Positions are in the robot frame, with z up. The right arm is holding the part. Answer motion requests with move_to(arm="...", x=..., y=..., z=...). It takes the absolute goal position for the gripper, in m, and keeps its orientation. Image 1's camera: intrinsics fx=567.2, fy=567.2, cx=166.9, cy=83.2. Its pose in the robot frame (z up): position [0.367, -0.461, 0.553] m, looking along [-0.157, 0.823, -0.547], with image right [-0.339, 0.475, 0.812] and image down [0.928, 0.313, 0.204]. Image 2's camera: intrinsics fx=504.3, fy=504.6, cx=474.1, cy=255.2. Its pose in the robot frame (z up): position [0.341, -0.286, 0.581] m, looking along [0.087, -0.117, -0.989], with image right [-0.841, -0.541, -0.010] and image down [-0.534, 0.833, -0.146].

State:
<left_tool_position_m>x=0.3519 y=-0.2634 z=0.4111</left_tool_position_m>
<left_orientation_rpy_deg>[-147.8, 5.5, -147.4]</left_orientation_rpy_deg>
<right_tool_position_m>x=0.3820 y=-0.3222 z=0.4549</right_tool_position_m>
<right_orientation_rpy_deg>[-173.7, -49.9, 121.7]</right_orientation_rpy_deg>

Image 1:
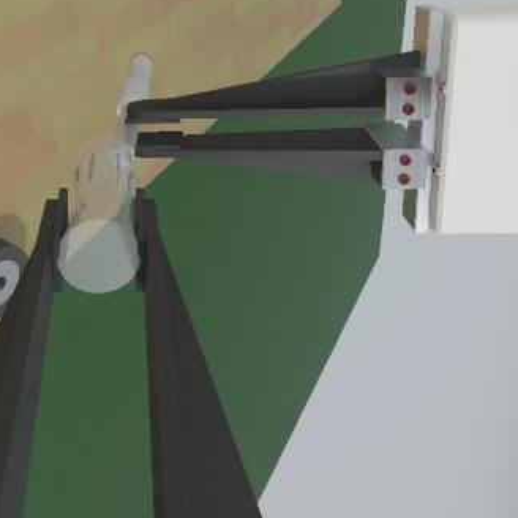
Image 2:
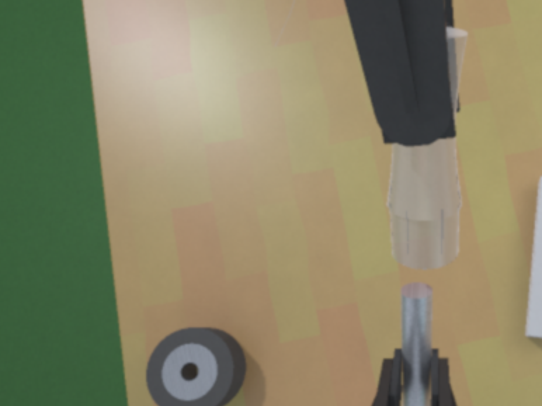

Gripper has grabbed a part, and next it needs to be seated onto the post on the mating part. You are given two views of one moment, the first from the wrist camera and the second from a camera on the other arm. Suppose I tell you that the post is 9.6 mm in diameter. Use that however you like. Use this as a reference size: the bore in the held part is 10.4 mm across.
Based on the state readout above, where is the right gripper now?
x=0.3820 y=-0.3222 z=0.4549
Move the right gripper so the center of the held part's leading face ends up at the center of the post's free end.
move_to(arm="right", x=0.3780, y=-0.3111, z=0.4529)
